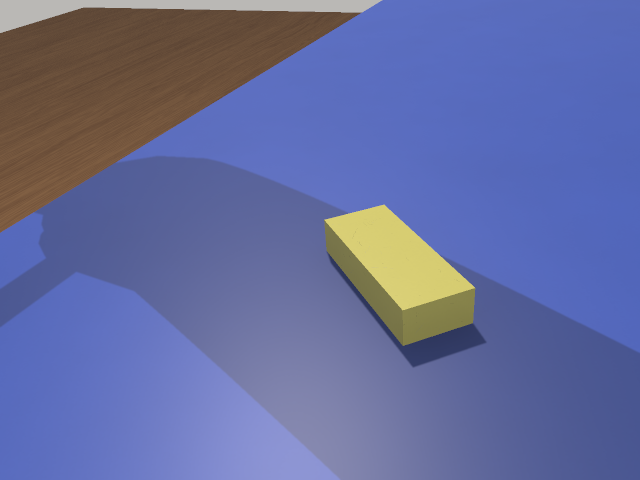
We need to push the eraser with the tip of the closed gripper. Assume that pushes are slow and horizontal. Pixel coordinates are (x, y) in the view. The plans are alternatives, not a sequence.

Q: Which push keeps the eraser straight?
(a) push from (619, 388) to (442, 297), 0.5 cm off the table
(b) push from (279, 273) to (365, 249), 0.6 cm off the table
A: (a)

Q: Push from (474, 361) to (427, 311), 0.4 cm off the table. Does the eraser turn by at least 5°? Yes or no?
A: No

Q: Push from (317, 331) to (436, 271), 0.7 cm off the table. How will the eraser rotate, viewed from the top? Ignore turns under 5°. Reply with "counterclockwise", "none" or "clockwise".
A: counterclockwise
